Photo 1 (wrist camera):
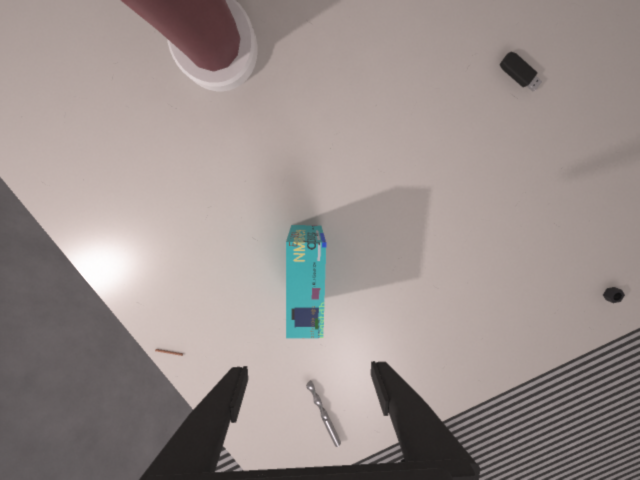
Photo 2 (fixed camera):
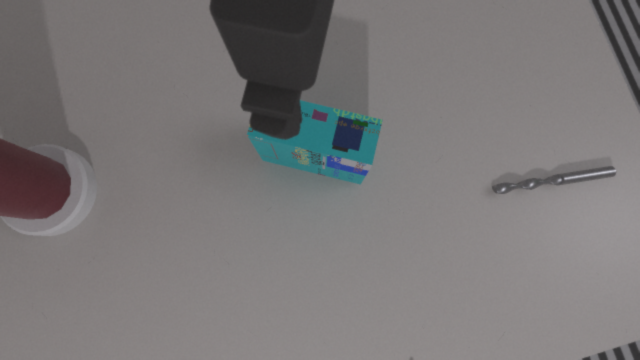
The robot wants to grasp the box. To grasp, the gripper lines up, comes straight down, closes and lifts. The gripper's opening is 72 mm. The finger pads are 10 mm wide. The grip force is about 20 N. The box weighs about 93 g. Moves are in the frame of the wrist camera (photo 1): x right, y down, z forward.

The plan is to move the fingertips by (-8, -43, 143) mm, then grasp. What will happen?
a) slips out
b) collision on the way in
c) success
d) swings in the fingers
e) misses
c

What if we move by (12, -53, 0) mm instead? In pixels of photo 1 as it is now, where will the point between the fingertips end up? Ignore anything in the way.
(329, 279)

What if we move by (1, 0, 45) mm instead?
(313, 341)

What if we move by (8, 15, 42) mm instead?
(323, 362)

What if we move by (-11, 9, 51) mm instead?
(297, 350)
